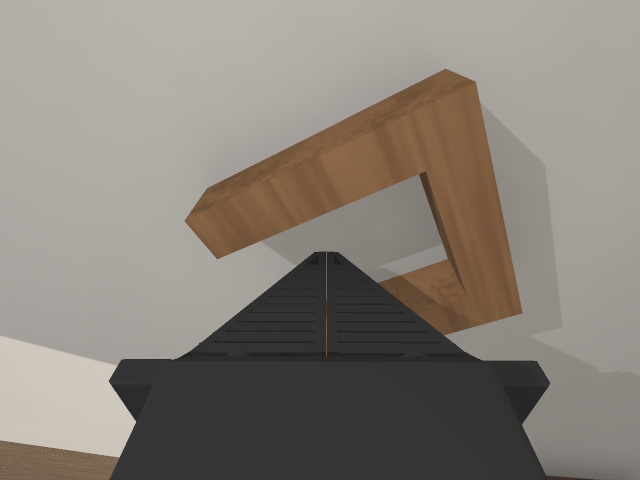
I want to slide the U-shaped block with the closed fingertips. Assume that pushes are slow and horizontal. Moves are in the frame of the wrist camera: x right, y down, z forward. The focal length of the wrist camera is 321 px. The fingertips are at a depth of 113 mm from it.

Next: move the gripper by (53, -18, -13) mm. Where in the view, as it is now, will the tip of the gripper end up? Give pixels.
(498, 210)

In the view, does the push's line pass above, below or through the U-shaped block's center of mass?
Through it

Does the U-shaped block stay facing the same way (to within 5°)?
Yes.
